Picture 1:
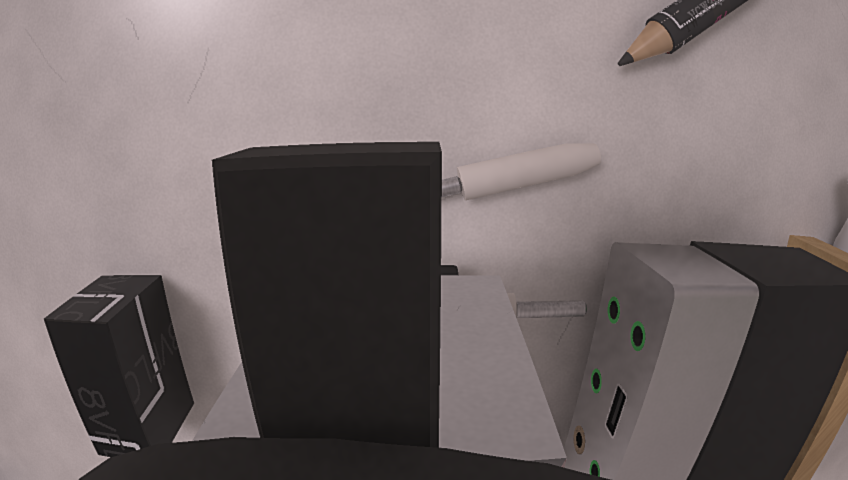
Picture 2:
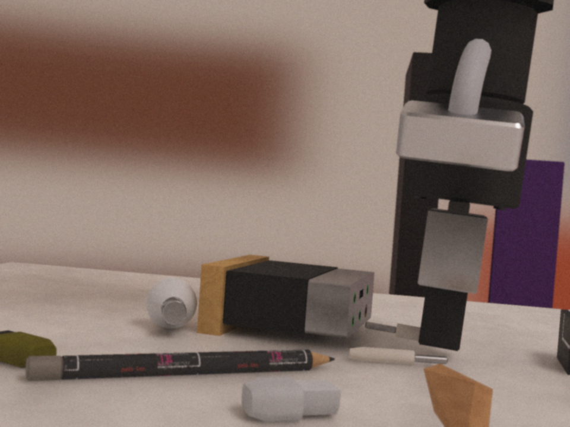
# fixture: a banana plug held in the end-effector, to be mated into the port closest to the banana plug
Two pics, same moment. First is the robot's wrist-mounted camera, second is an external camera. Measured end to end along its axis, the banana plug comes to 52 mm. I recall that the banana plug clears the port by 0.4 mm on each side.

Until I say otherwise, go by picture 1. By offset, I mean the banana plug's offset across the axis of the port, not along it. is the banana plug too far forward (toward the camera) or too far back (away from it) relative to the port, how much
too far back, 1.1 mm
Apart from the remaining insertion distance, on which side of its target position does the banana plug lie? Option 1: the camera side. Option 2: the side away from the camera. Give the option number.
2
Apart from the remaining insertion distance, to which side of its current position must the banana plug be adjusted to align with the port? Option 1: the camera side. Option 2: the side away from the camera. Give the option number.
1
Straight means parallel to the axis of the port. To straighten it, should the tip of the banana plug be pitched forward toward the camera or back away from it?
The tip should be pitched back away from the camera.
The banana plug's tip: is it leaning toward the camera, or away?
toward
